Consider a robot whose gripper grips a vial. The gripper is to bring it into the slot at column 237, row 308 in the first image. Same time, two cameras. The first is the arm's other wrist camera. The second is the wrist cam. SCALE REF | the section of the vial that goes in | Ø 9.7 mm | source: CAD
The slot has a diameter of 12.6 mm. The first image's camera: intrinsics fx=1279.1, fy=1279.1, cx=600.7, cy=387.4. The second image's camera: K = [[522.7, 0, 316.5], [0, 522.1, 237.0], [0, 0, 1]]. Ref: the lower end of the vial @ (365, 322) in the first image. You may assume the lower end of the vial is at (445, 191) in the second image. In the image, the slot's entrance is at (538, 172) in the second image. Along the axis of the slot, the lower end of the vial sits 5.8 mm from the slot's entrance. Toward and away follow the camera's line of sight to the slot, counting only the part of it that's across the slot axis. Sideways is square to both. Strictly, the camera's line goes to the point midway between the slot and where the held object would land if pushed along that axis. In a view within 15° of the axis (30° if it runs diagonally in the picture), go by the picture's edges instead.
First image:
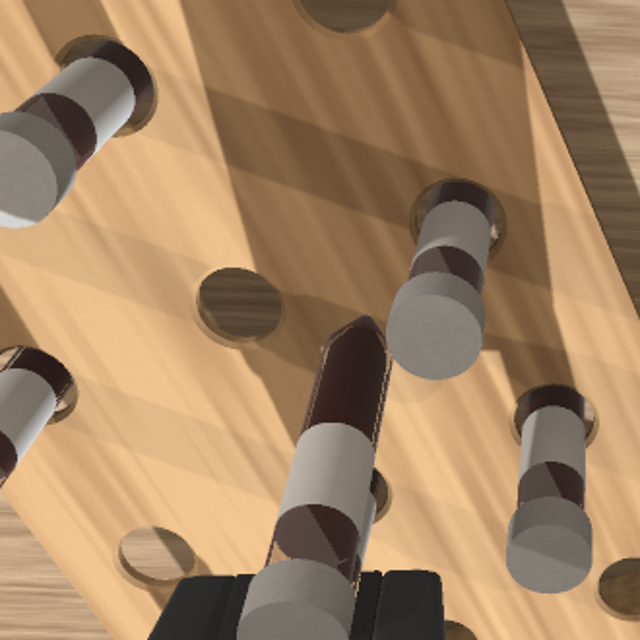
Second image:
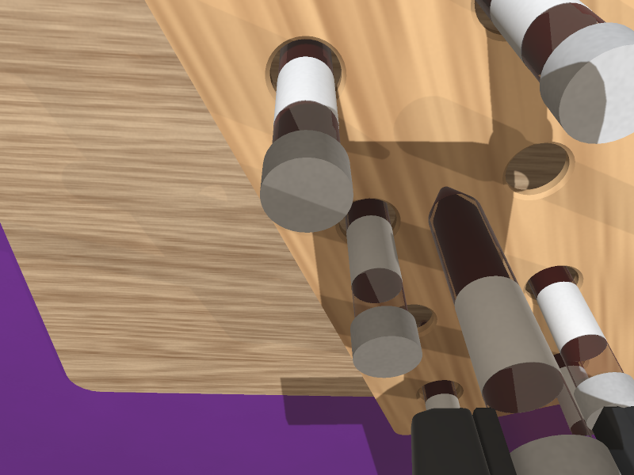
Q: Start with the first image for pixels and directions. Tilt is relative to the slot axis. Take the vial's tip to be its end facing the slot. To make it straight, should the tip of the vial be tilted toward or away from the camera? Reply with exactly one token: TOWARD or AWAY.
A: AWAY
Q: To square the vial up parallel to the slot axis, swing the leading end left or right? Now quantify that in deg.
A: 3° right
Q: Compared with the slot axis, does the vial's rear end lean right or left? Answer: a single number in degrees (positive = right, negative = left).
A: 3
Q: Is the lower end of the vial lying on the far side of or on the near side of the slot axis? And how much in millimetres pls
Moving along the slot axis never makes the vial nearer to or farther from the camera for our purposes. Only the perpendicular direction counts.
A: 9 mm to the near side
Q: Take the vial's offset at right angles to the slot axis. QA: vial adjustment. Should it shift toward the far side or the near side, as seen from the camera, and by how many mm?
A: Far side, 9 mm
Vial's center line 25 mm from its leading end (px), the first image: (342, 425)
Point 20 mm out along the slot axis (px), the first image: (203, 374)
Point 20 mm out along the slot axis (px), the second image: (577, 237)
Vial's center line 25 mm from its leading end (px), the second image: (478, 275)
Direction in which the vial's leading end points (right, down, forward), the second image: [0.00, -0.59, 0.81]
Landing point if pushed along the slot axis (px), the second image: (439, 174)
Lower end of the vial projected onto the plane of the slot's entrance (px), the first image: (371, 304)
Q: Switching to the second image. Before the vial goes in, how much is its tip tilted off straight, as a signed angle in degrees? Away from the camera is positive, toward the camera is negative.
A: +5°
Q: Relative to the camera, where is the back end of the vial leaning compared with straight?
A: Toward the camera
